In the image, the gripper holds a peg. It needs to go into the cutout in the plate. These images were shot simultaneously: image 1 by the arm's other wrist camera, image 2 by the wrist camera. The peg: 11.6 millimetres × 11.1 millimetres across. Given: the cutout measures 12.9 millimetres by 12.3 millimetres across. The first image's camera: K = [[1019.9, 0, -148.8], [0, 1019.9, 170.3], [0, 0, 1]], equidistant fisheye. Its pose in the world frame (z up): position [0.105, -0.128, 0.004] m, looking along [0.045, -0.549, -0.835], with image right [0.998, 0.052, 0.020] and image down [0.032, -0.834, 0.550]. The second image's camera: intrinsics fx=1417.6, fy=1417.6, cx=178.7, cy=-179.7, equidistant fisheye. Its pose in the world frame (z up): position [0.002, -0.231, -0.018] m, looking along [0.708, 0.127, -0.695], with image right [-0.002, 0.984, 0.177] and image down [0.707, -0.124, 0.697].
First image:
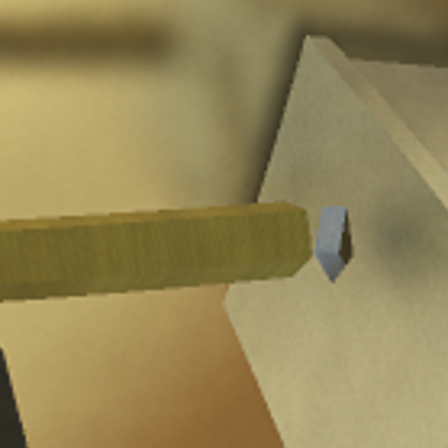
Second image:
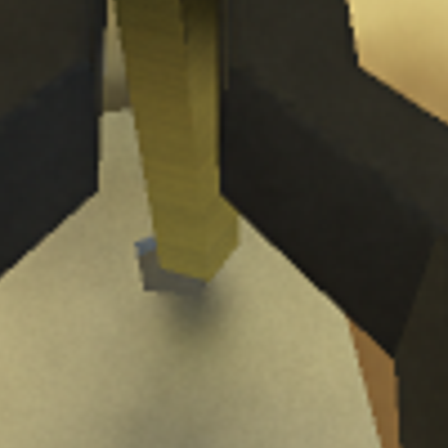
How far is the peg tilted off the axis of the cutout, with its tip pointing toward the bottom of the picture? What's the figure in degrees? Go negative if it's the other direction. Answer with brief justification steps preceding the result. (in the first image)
Tip at [297, 237]
30 mm back along its center line: [112, 252]
If it were straight, that would be at [112, 234]
The difference has a component of 17.8 px toward the bottom of the picture
At about 7.0 px/mm, that's 17.8 / 7.0 = 2.5 mm
Its tail end leans asin(2.5 / 30) = 5° that way, so its tip points toward the top of the picture
=> -5
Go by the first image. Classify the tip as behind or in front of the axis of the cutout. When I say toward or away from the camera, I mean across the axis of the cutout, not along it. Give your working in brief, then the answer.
The first image: tip at [297, 237], cutout at [333, 241]
The second image: tip at [196, 246], cutout at [176, 260]
Let g be the gap along the axis, d the offset away from the first image's camera, and s the offset downward in the first image
s ≈ -0.5 mm
In the first image it looks 5.6 mm out along the axis: 0.87 g + 0.5 d = 5.6
In the second image it looks 2.8 mm across the axis (right is positive): -0.73 d - 0.68 s = 2.8
Solving: g = 8.4 mm, d = -3.4 mm
=> In front
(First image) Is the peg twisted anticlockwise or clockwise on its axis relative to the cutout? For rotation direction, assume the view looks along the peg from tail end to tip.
Clockwise
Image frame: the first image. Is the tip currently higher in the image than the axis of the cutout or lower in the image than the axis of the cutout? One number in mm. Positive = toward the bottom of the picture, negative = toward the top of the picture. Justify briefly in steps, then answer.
Tip at [297, 237], cutout at [333, 241]
Gap along the axis ≈ 8.4 mm
Pushed straight in, it lands at [344, 238]
Its miss has a component of 3.0 px toward the top of the picture
Scale that way ≈ 6.45 px/mm
Offset = 3.0 / 6.45 = 0.5 mm
=> -0.5
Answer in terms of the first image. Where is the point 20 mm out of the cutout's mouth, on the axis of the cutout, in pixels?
[220, 239]
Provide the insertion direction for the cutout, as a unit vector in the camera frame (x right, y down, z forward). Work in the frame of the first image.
[1.00, 0.03, 0.05]
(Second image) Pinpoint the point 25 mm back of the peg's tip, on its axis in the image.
[186, 164]
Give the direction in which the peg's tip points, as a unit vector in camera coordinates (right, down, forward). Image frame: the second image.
[0.06, 0.66, 0.75]
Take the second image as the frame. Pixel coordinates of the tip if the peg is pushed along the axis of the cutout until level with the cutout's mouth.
[195, 272]
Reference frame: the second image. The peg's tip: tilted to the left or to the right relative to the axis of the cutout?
Right
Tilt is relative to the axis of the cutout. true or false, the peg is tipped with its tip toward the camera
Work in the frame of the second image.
false
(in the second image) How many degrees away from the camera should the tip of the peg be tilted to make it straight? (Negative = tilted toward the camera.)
-3°
